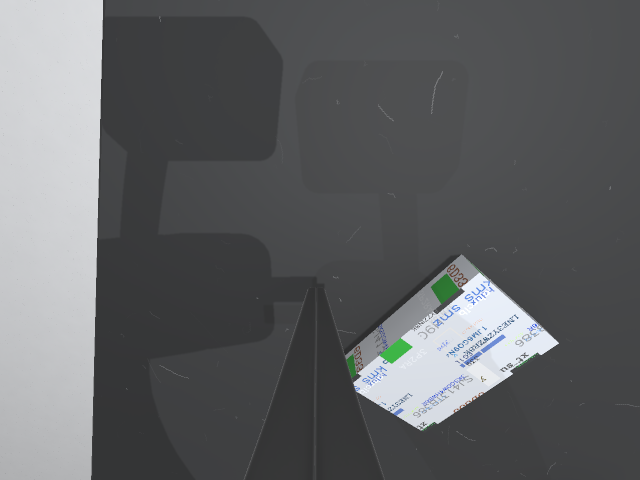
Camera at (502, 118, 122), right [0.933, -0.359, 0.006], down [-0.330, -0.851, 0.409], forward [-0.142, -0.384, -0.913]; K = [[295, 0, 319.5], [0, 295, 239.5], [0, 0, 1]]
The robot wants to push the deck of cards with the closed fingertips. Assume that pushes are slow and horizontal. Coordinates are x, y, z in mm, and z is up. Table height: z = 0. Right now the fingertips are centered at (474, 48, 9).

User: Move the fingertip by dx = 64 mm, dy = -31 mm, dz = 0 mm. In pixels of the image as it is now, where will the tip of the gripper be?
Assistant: (468, 300)

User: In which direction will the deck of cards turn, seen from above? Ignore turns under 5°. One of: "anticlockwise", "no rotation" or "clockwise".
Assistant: clockwise

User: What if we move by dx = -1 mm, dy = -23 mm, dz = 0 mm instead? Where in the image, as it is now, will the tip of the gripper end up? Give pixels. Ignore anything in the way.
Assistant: (331, 328)

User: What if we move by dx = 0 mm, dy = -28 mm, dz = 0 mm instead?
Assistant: (337, 335)
